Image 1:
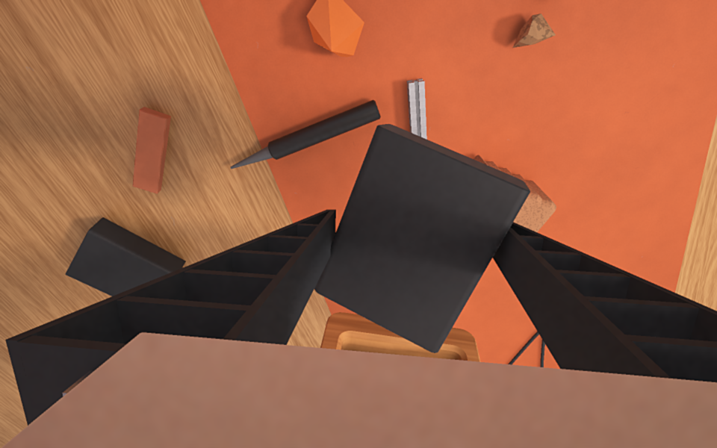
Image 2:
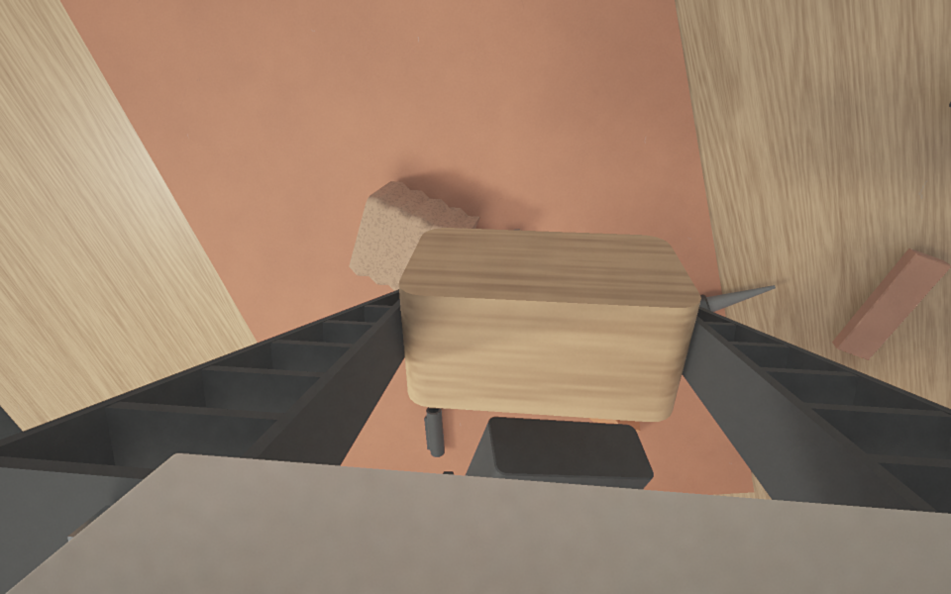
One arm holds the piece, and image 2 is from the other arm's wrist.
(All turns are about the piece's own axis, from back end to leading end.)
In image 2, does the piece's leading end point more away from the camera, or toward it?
toward
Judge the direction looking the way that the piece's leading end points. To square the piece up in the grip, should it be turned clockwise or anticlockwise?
anticlockwise
